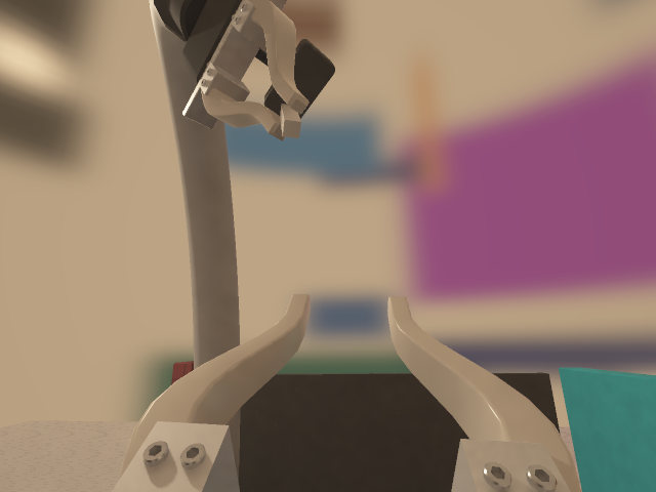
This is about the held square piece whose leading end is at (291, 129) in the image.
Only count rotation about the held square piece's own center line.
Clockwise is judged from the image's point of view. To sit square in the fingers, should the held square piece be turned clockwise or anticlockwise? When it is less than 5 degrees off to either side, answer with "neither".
Clockwise
